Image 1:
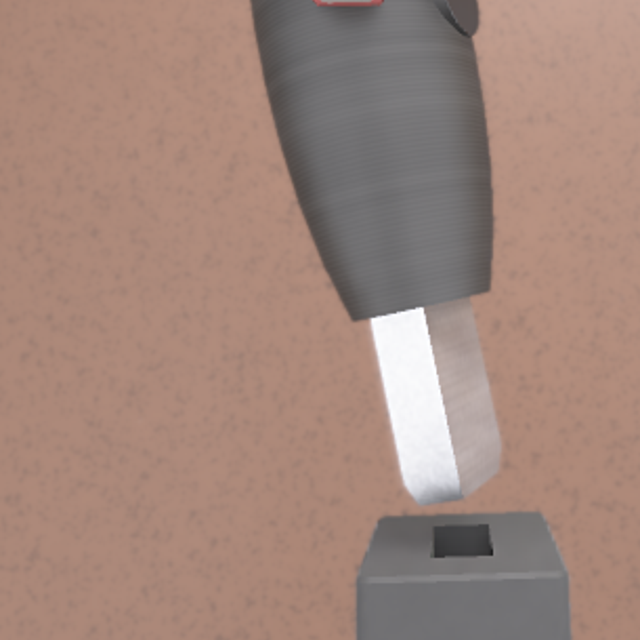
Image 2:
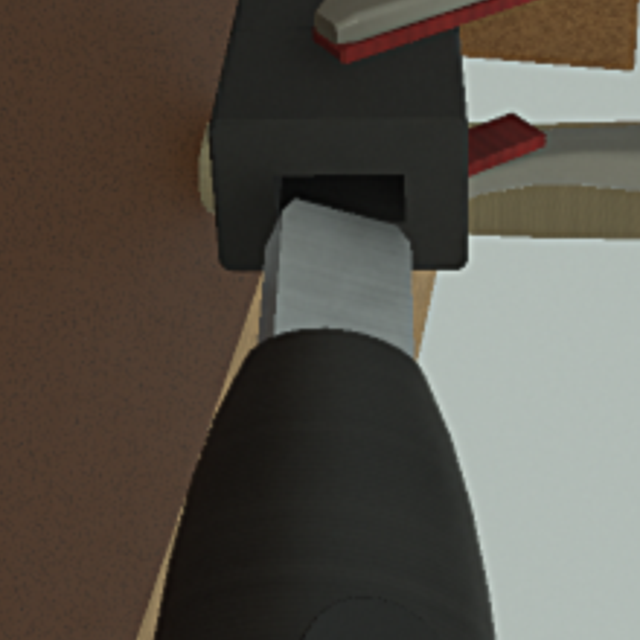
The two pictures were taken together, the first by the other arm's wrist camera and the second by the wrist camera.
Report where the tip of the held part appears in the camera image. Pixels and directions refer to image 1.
(460, 488)
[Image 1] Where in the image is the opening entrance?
(461, 539)
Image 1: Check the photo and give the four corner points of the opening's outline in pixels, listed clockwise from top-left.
(433, 526), (488, 524), (493, 555), (430, 557)
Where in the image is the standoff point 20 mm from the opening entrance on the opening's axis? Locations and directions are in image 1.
(456, 322)
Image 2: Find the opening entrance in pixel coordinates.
(340, 199)
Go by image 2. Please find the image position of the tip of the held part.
(338, 227)
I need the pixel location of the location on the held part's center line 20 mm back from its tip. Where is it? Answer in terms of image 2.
(333, 409)
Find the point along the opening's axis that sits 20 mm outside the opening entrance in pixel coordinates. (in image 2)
(331, 338)
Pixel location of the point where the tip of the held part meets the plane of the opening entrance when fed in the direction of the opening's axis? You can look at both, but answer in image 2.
(339, 198)
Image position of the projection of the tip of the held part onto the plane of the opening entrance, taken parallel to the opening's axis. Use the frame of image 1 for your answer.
(462, 539)
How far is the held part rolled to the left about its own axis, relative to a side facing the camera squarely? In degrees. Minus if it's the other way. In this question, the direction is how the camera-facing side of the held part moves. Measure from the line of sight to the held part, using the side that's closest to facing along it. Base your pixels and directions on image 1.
23
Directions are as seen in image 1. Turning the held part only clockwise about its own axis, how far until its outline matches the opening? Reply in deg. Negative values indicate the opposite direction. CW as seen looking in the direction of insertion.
-21
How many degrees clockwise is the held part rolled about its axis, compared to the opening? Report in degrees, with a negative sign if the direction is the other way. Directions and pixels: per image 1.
21
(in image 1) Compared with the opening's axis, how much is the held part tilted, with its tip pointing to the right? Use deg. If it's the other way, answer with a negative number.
11
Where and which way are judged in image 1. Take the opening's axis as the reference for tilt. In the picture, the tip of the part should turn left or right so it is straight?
left
